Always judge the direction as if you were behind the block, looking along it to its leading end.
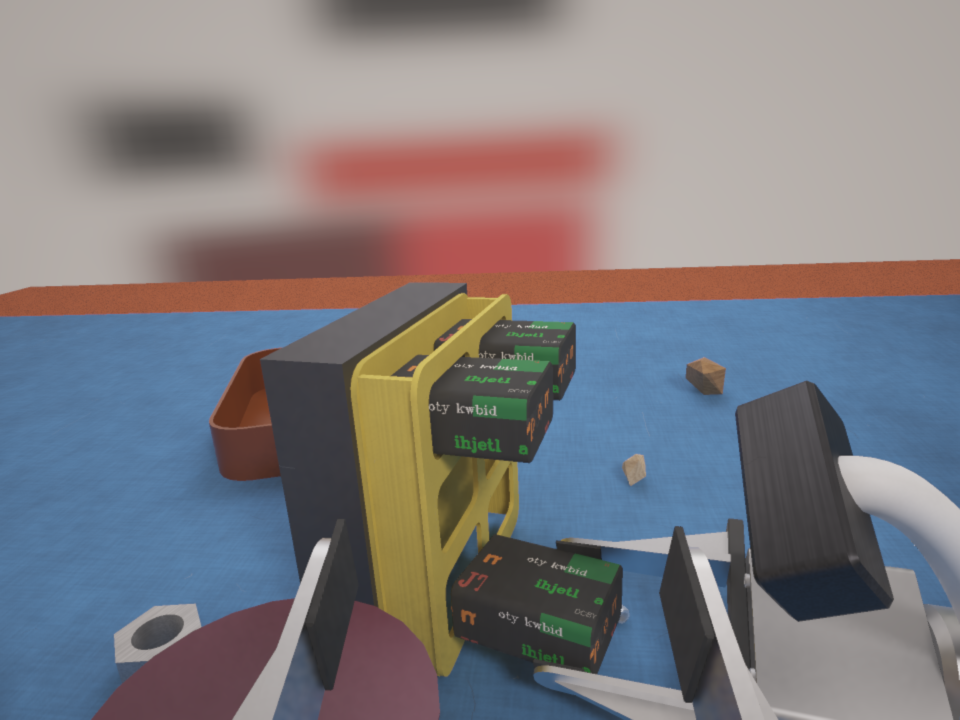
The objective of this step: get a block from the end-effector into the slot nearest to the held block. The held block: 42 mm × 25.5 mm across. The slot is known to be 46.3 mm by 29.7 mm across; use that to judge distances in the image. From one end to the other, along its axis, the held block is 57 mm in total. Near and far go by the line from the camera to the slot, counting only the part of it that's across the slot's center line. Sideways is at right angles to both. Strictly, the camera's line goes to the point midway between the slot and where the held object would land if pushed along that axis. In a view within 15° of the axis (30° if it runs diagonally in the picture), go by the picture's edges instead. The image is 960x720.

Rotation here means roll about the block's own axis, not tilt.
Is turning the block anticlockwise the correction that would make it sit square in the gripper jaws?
yes
